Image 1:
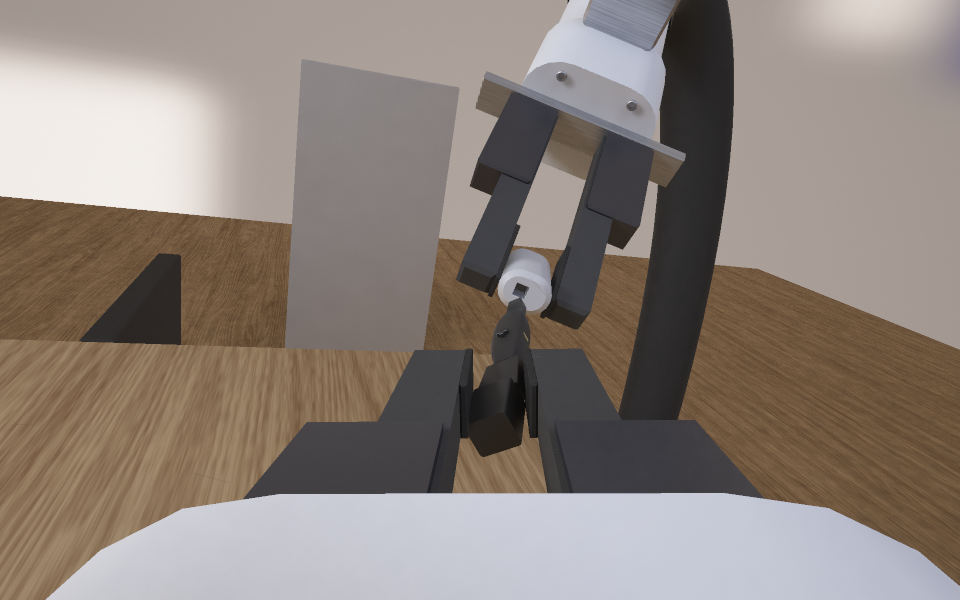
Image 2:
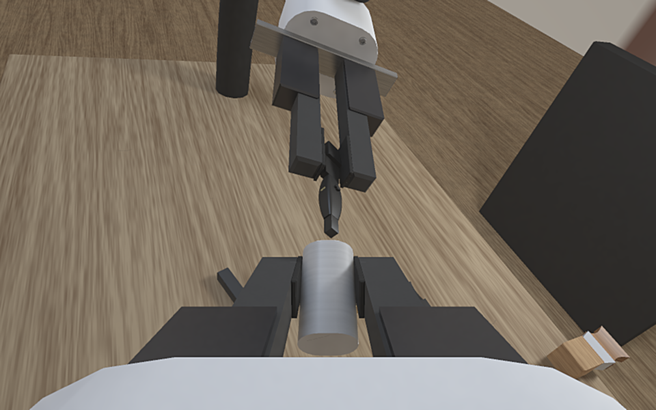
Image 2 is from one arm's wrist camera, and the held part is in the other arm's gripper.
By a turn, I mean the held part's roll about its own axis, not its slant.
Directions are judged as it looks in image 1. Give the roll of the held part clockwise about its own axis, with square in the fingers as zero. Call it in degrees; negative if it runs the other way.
-26
